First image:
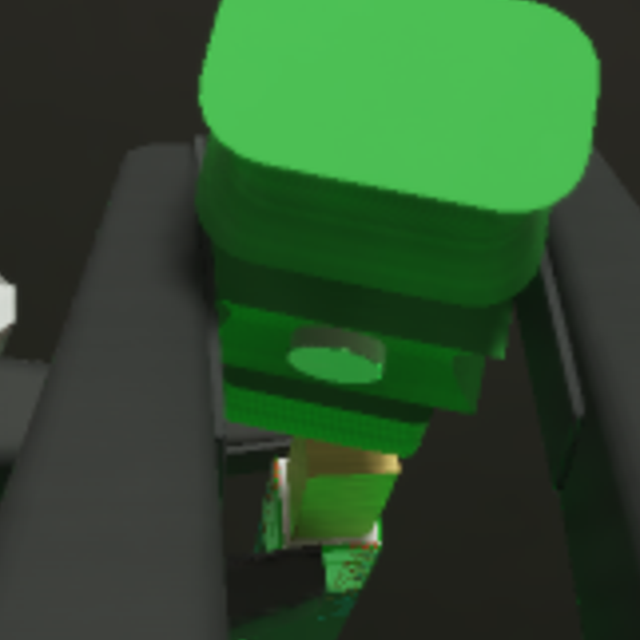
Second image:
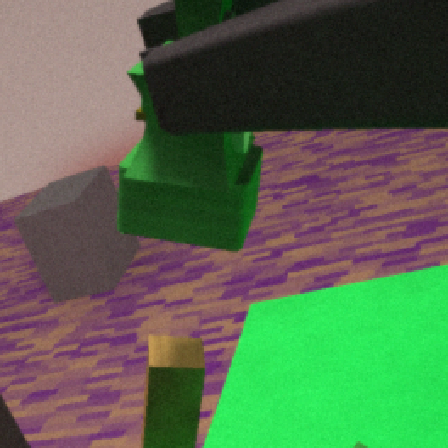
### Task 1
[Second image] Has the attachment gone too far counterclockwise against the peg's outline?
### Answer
No
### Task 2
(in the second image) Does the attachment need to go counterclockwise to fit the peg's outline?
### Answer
Yes
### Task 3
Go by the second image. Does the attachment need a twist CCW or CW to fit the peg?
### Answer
It needs a 15.7° twist CCW.
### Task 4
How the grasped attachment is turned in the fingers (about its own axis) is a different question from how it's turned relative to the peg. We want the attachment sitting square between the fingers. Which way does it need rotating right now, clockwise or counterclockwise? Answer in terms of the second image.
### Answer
It needs rotating counterclockwise, by 15.7°.
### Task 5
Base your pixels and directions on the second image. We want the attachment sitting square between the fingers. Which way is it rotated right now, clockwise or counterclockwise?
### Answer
Right now it's rotated clockwise, by 15.7°.
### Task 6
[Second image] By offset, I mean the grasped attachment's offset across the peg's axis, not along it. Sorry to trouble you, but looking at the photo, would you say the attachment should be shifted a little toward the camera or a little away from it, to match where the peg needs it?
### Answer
away
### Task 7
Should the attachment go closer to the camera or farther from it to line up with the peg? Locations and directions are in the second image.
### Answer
Farther
